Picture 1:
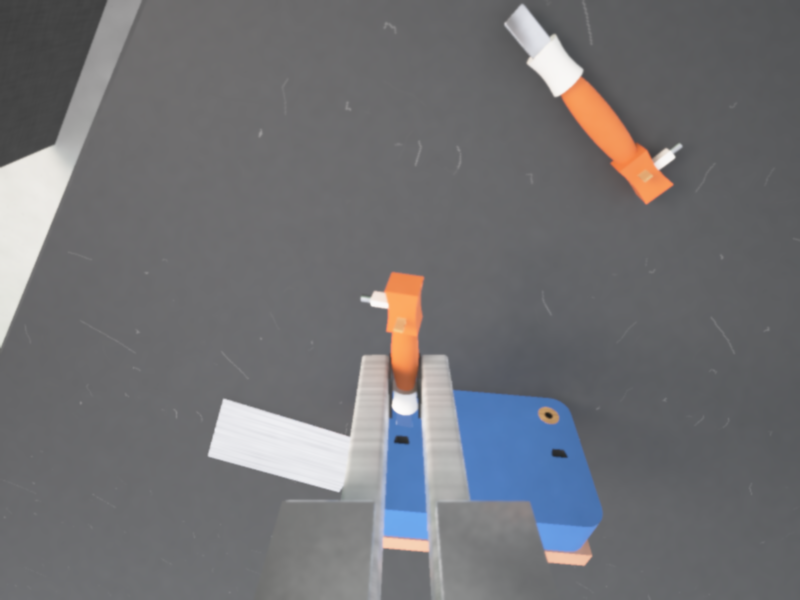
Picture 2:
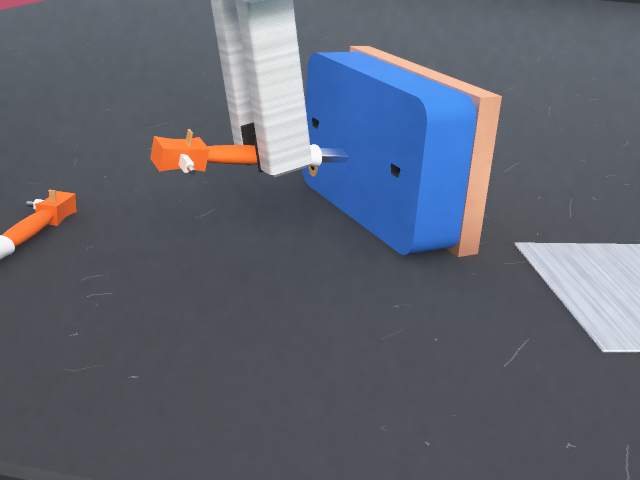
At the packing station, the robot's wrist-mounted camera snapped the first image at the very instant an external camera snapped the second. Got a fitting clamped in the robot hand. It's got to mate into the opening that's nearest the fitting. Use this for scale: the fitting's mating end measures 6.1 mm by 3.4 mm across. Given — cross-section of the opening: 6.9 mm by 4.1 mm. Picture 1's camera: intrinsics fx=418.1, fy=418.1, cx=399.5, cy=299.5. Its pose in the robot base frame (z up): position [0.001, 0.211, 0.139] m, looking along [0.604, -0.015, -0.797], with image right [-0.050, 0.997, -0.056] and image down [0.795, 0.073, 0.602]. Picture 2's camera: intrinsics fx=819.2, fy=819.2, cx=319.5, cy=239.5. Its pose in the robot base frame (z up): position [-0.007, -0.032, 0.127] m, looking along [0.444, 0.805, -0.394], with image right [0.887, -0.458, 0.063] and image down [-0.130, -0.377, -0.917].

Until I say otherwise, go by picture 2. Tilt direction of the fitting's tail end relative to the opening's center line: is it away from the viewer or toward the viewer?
Toward
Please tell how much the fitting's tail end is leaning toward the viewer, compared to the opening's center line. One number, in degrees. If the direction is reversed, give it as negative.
+6
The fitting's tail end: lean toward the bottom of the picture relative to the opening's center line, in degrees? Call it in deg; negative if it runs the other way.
-5
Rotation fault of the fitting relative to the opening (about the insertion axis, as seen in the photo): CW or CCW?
CW
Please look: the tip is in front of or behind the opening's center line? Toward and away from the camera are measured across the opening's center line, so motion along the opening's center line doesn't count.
In front
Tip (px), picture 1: [405, 422]
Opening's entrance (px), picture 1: [401, 439]
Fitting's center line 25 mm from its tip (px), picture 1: [405, 384]
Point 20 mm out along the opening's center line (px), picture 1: [405, 410]
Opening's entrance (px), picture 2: [395, 170]
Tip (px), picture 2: [344, 155]
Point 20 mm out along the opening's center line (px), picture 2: [348, 175]
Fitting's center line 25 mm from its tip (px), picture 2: [283, 155]
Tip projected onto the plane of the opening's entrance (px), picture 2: [396, 151]
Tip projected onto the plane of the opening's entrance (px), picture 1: [401, 455]
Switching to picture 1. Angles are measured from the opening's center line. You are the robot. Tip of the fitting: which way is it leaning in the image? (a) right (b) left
a
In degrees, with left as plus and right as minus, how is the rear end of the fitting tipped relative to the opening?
+4°
